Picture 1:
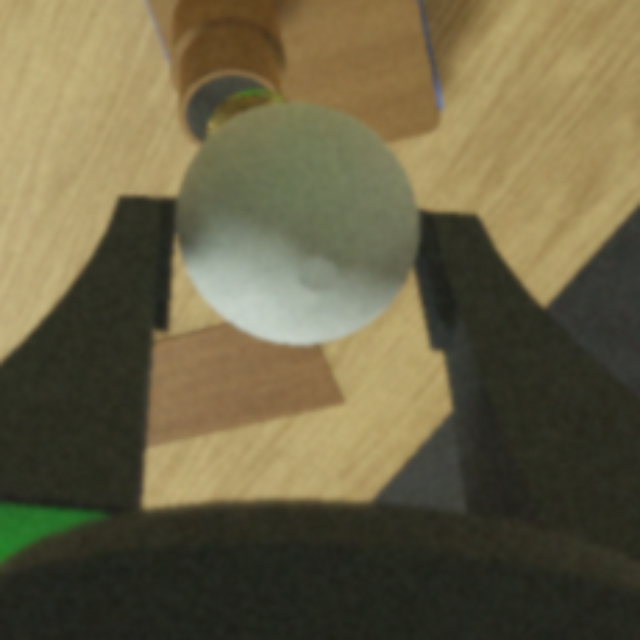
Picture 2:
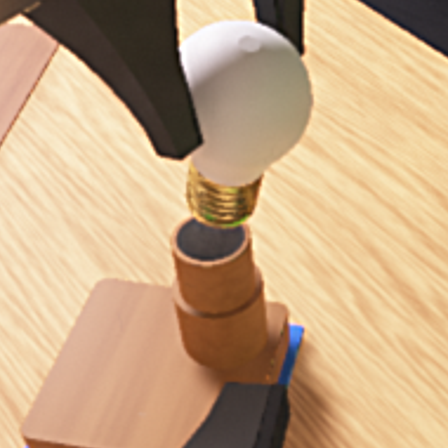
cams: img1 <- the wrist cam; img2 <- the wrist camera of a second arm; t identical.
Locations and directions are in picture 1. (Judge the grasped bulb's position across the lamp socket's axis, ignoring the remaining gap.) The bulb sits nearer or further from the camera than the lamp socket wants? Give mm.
Nearer, 7 mm.
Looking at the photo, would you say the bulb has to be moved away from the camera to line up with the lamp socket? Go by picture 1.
Yes
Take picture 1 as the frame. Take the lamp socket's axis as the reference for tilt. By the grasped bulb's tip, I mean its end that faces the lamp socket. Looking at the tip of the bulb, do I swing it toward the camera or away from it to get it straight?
Toward
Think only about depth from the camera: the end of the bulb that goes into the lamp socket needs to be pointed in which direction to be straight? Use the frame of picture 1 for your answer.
Toward the camera
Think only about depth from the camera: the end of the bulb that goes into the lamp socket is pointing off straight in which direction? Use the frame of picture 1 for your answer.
Away from the camera
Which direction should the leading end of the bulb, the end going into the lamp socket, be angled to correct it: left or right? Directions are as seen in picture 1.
right
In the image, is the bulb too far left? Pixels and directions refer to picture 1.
No
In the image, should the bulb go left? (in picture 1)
Yes
